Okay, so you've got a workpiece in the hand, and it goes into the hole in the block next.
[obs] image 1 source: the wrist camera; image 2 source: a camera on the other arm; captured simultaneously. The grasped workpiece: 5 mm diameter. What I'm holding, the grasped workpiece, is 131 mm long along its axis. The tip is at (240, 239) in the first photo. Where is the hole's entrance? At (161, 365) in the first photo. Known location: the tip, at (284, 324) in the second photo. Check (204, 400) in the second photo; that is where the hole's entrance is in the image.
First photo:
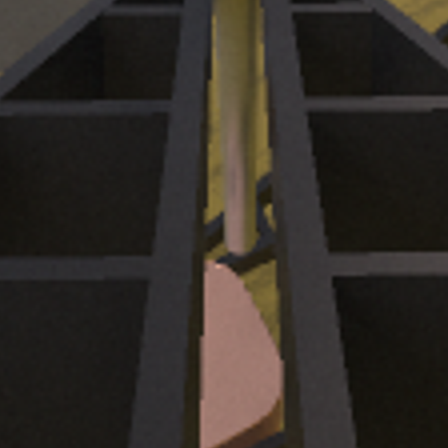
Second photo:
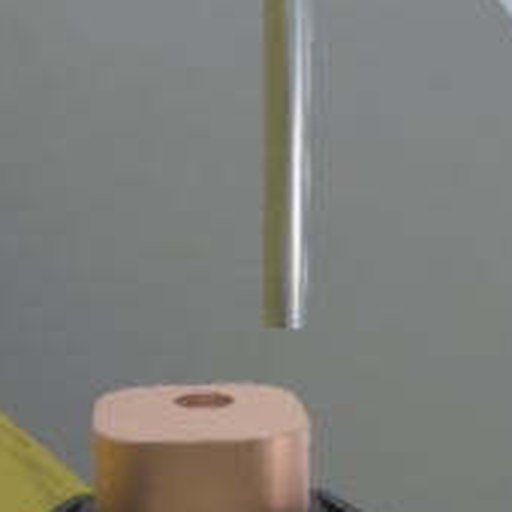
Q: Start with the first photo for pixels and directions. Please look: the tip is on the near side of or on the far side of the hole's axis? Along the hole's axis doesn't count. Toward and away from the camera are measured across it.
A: far side

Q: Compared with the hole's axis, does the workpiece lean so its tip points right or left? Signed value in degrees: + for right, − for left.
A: 0.0
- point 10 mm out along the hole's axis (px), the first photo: (157, 349)
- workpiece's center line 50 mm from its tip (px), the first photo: (238, 112)
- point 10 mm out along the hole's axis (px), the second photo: (203, 328)
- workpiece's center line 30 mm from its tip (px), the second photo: (287, 44)
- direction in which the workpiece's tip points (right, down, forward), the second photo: [0.01, 0.95, 0.30]
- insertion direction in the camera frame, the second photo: [0.01, 0.95, 0.30]
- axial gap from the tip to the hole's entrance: 13.8 mm
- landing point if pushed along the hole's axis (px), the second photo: (283, 438)
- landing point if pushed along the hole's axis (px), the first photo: (240, 265)
